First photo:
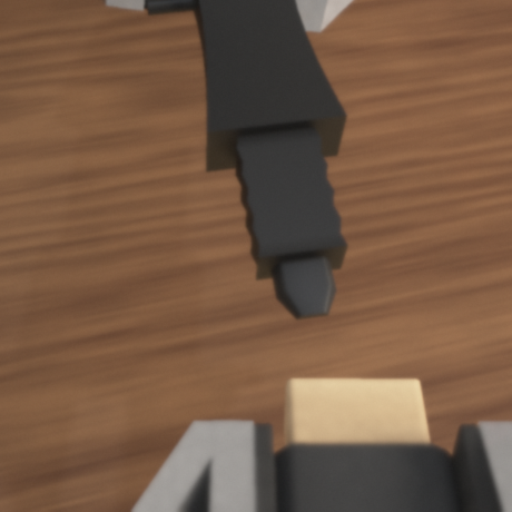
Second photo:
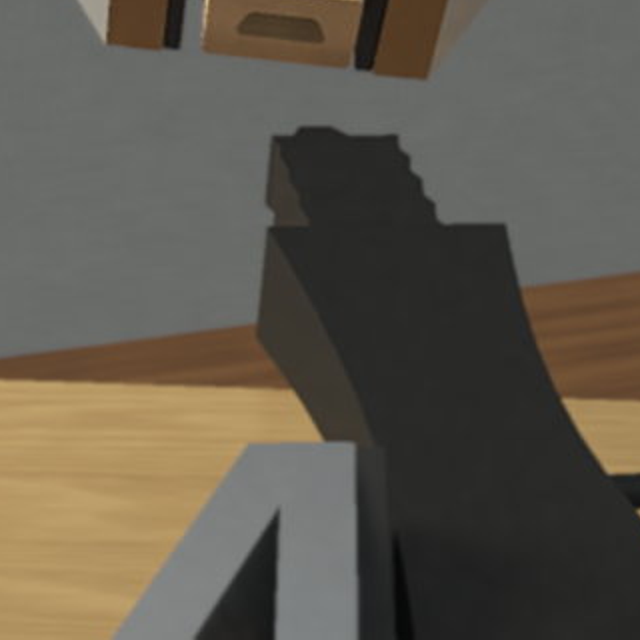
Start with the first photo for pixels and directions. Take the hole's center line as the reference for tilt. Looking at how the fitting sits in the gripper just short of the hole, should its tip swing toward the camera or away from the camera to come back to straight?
Its tip should swing 20° toward the camera.
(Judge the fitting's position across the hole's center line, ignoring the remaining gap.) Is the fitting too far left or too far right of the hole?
left
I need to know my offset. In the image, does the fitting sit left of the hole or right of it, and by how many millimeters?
Left of it, 2.7 mm
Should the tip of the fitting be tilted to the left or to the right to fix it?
The tip should be tilted to the left.
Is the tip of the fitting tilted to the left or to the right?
The tip is tilted to the right.
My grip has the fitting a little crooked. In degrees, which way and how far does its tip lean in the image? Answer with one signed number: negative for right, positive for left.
-7°
